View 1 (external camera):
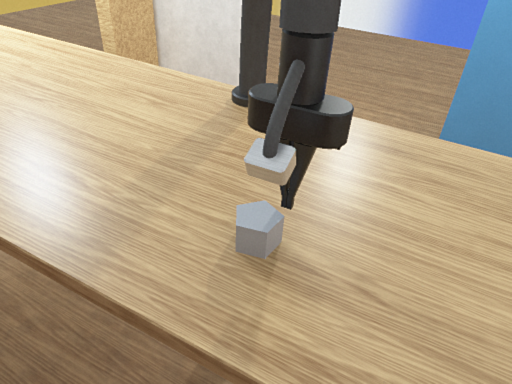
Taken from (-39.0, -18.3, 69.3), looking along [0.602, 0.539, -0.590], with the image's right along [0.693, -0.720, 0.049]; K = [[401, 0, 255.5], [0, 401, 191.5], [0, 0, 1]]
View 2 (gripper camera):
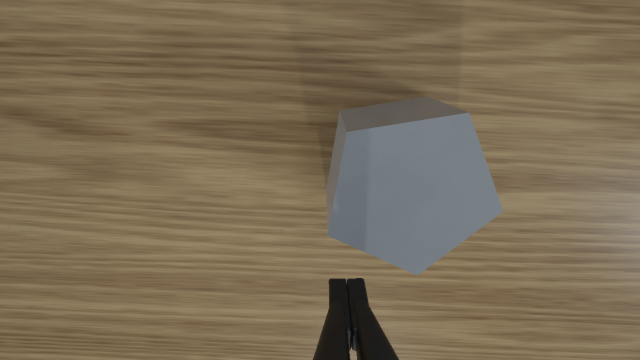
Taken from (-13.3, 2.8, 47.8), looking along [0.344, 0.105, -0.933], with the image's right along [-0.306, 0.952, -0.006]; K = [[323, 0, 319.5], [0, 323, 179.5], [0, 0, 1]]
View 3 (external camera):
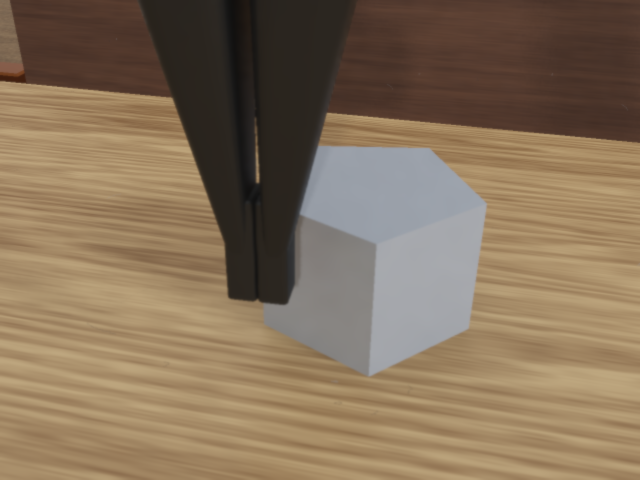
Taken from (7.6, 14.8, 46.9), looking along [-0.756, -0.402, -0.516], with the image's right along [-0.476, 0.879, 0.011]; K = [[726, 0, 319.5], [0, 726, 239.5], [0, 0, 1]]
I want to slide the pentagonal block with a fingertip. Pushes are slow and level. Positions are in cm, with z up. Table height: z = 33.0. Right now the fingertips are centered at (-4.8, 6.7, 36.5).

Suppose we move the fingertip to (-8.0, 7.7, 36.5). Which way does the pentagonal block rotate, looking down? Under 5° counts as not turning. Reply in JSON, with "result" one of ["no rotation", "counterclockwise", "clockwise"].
{"result": "counterclockwise"}
